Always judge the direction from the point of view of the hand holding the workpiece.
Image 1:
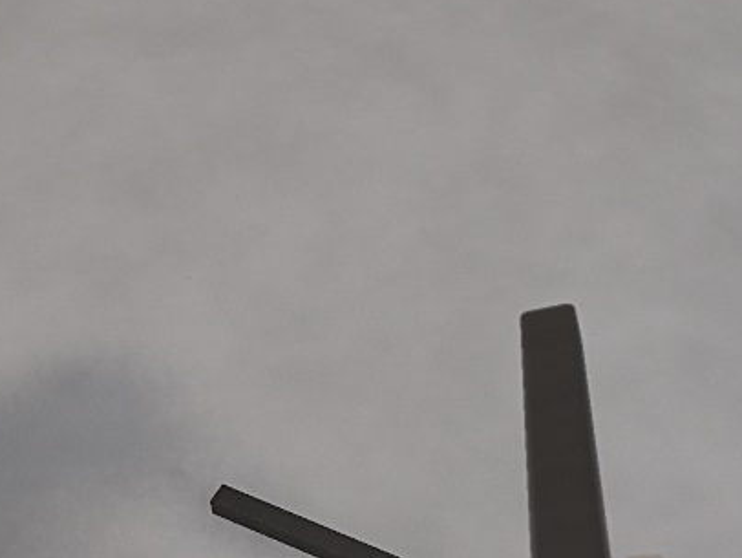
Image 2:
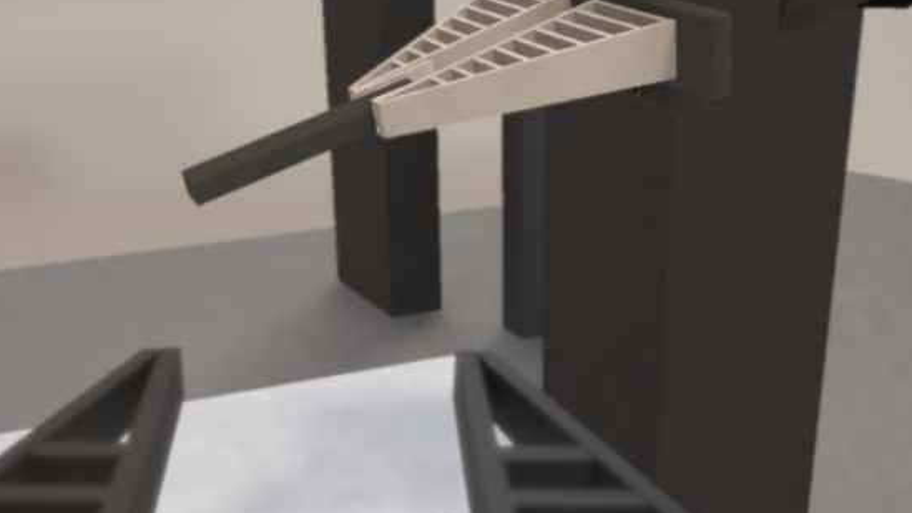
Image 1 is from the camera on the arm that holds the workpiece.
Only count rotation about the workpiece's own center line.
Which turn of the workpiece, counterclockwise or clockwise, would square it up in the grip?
clockwise
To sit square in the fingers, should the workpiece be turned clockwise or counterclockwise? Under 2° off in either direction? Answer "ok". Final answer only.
clockwise
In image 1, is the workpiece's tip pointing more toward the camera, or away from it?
away
